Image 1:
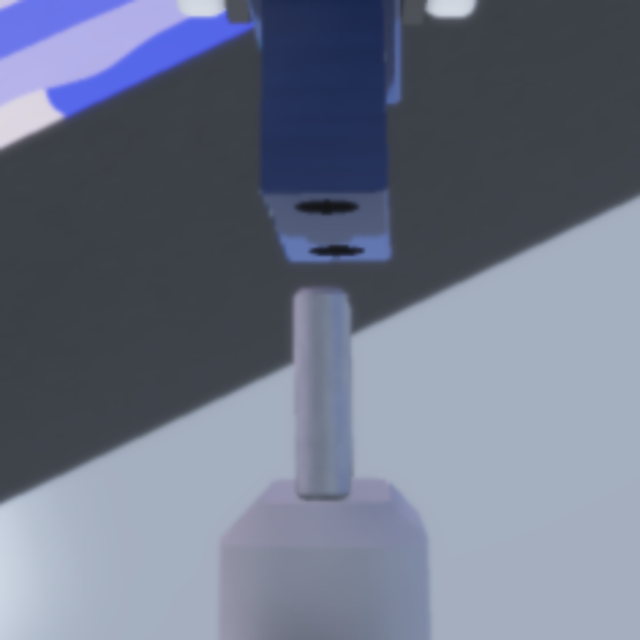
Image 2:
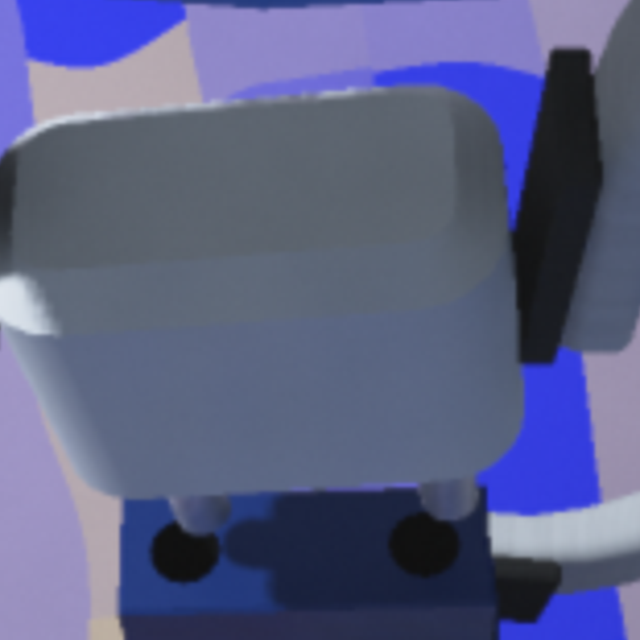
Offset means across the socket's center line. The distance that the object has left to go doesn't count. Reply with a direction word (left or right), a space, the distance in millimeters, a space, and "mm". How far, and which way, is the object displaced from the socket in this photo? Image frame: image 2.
right 1.9 mm
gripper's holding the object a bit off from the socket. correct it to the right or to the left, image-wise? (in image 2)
to the left
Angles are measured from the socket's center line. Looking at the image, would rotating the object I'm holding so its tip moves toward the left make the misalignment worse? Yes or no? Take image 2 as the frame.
No
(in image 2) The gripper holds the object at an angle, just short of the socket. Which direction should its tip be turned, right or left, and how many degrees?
Left, 6.0 degrees
